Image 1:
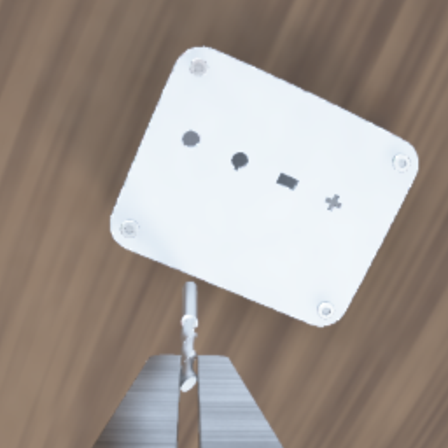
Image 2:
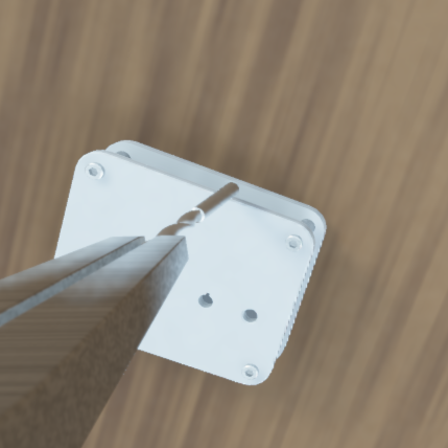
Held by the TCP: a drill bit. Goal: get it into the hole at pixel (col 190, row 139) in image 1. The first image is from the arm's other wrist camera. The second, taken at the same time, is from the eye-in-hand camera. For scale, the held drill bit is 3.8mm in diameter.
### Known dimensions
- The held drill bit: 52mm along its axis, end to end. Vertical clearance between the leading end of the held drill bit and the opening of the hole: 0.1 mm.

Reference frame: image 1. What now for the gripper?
Move the drill bit 38 mm up in the image. Then push it straight in.
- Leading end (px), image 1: (189,288)
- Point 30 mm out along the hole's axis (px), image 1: (190,157)
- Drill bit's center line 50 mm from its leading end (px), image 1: (188,379)
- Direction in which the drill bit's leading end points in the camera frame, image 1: [-0.01, -0.36, 0.93]
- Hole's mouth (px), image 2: (249,316)
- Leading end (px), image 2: (232,188)
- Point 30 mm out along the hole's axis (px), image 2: (206,374)
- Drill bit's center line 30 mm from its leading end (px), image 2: (182,225)
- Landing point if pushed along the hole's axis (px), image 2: (232,188)
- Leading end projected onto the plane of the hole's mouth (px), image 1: (189,287)
